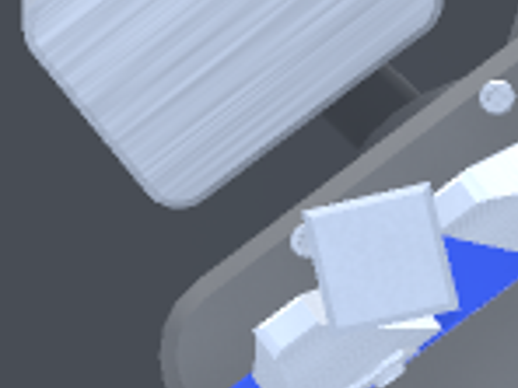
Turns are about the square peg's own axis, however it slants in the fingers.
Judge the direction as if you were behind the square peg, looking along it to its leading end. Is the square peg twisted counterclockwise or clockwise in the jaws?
Counterclockwise

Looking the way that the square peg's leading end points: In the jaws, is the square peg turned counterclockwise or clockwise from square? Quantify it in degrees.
24 degrees counterclockwise

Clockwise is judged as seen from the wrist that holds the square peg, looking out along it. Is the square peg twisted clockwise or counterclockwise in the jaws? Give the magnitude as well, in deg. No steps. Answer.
24 degrees counterclockwise
